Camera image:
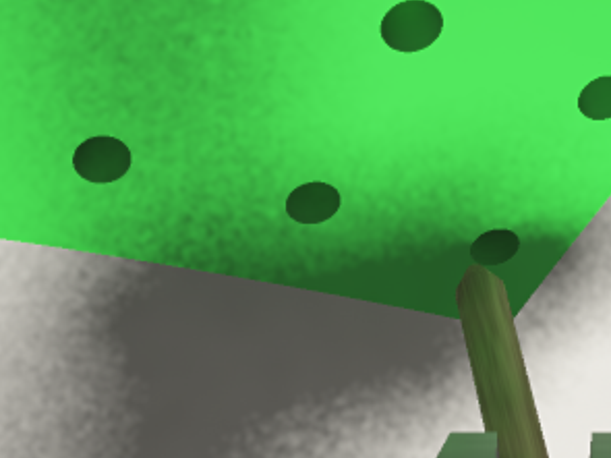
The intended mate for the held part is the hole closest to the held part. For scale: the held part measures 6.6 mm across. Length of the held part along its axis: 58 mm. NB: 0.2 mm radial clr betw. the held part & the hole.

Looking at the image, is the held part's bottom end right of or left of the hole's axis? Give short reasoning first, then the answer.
Tip at (474, 269), hole at (494, 247)
Gap along the axis ≈ 3.6 mm
Pushed straight in, it lands at (468, 251)
Its miss has a component of 26.0 px left
Scale that way ≈ 7.4 px/mm
Offset = 26.0 / 7.4 = 3.5 mm
Answer: Left

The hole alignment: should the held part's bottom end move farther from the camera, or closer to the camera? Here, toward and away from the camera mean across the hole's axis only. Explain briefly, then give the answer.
Tip at (474, 269), hole at (494, 247)
Gap along the axis ≈ 3.6 mm
Pushed straight in, it lands at (468, 251)
Its miss has a component of 4.5 px closer to the camera
Scale that way ≈ 5.09 px/mm
Offset = 4.5 / 5.09 = 0.9 mm
Answer: Farther

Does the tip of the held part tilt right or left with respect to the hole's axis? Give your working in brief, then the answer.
Tip at (474, 269)
20 mm back along its center line: (503, 389)
If it were straight, that would be at (512, 384)
The difference has a component of 10.2 px left
At about 8.29 px/mm, that's 10.2 / 8.29 = 1.2 mm
Its tail end leans asin(1.2 / 20) = 3° that way, so its tip points right
Answer: Right
